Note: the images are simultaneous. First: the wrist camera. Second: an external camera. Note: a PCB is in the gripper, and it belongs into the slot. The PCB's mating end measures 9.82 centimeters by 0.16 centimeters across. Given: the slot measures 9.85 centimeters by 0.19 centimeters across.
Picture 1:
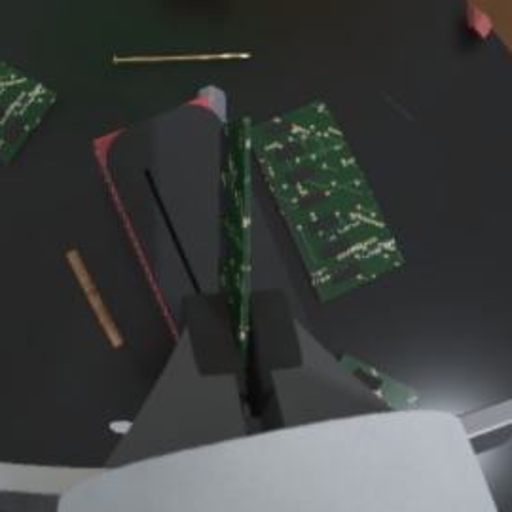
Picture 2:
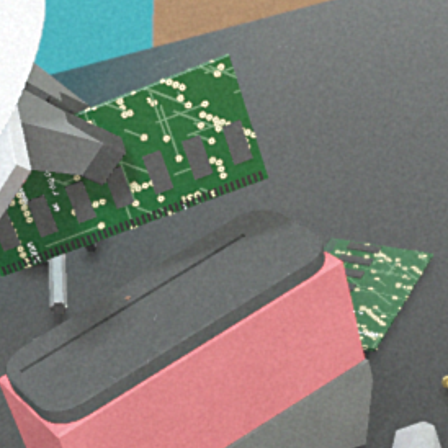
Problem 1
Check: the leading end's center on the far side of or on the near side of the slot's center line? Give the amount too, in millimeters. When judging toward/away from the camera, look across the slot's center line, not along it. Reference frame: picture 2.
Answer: Near side, 1 mm
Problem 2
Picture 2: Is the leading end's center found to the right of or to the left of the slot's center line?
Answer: Right
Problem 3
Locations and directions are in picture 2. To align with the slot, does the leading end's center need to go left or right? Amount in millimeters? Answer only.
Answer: Left, 8 mm
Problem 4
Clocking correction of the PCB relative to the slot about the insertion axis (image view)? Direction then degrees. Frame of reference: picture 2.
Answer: CCW 23 deg
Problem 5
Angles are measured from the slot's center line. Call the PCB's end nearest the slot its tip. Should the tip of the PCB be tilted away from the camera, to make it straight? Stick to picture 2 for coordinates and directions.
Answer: Yes
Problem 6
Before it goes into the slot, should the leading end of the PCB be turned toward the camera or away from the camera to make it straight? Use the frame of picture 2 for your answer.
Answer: away
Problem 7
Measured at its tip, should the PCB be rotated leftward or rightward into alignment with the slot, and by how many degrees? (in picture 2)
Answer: Leftward, 2°
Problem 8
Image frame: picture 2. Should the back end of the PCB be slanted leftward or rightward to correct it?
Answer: It should be slanted rightward.
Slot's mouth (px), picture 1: [199, 294]
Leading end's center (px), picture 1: [220, 289]
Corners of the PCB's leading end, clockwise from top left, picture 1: [219, 137], [224, 137], [217, 424], [212, 424]
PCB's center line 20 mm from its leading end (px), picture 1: [228, 305]
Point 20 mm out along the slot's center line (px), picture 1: [210, 305]
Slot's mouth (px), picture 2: [133, 302]
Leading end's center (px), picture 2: [131, 228]
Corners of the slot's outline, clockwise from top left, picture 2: [24, 367], [237, 236], [240, 238], [27, 369]
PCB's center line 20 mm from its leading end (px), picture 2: [113, 180]
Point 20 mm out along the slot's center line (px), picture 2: [119, 259]
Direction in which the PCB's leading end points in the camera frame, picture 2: [0.40, 0.77, 0.49]
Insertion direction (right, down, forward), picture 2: [0.36, 0.73, 0.58]
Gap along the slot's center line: 31 mm
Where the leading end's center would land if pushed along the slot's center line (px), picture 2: [154, 297]
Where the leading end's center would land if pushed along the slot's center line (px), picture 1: [201, 273]
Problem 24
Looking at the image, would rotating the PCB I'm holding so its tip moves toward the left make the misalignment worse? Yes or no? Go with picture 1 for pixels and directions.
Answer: No
